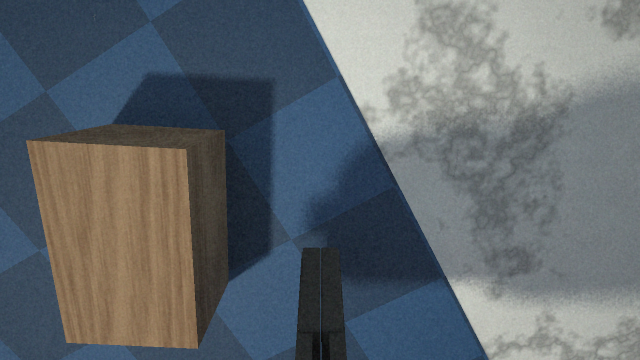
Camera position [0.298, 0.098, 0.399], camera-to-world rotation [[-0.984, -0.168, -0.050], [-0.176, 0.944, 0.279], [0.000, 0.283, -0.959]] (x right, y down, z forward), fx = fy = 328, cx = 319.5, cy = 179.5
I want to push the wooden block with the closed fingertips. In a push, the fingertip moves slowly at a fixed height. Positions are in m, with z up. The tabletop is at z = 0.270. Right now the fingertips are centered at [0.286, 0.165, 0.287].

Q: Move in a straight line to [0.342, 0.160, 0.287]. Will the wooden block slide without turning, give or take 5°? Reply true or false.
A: true
